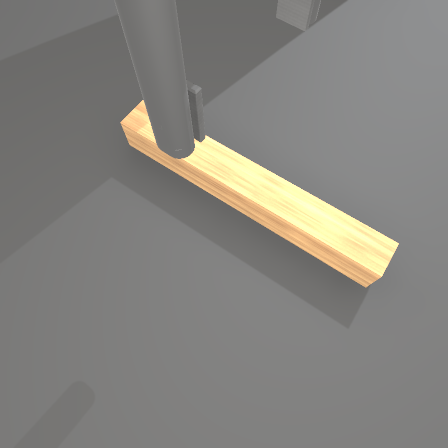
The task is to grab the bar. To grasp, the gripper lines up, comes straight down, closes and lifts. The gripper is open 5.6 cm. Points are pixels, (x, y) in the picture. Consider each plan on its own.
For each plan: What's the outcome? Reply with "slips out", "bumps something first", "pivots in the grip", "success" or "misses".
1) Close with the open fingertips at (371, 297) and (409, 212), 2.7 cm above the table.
misses
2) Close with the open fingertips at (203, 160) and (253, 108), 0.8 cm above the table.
bumps something first
